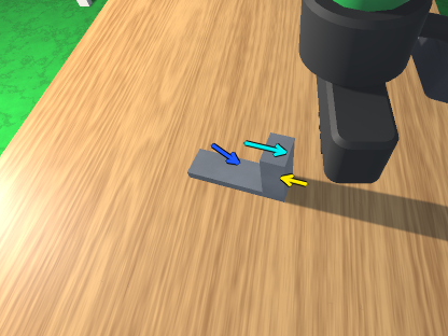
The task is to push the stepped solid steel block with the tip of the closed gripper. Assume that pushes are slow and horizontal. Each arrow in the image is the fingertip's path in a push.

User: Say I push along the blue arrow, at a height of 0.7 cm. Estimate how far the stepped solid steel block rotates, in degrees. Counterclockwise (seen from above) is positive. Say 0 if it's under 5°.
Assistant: 12
